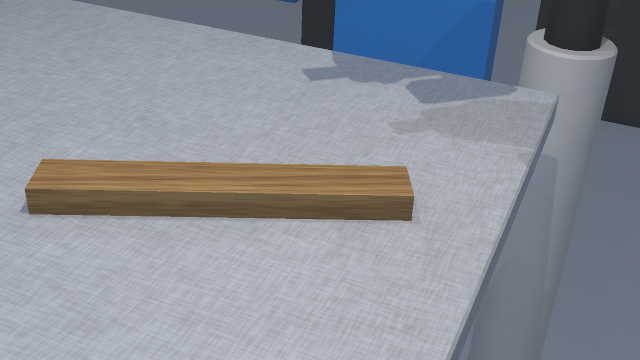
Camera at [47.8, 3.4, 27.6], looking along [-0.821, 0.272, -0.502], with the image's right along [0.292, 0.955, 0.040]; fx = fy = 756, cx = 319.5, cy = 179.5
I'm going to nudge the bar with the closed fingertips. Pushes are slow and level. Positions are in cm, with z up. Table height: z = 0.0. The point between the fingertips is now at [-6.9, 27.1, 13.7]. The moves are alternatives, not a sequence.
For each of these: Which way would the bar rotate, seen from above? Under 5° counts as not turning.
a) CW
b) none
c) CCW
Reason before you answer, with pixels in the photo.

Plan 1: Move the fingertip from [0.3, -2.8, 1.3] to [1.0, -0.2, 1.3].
Center of mass: [224, 189]
Path: [8, 181] to [49, 182]
The line of the push goes through the center of mass.
That leaves almost no lever to turn it.
Answer: b

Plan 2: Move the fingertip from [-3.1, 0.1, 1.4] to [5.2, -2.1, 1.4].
Center of mass: [224, 189]
Path: [53, 151] to [15, 217]
Looking along the push, its line passes 12.5 cm right of the center of mass.
Pushing on the right turns it counterclockwise.
Answer: c

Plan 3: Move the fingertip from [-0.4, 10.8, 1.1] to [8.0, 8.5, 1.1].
Center of mass: [224, 189]
Path: [208, 156] to [195, 223]
Looking along the push, its line passes 1.5 cm right of the center of mass.
Pushing on the right turns it counterclockwise.
Answer: c

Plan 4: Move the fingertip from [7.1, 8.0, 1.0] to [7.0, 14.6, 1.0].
Center of mass: [224, 189]
Path: [185, 218] to [285, 205]
Looking along the push, its line passes 2.9 cm right of the center of mass.
The fingertip meets that side 74° from head-on, so it slides along it, and the force ends up near the center of mass.
Answer: b

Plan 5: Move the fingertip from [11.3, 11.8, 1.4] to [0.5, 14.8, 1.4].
Center of mass: [224, 189]
Path: [259, 241] to [265, 153]
Looking along the push, its line passes 2.6 cm right of the center of mass.
Pushing on the right turns it counterclockwise.
Answer: c

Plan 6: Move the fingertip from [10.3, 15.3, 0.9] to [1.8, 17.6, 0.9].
Center of mass: [224, 189]
Path: [309, 231] to [307, 163]
Looking along the push, its line passes 5.7 cm right of the center of mass.
Pushing on the right turns it counterclockwise.
Answer: c
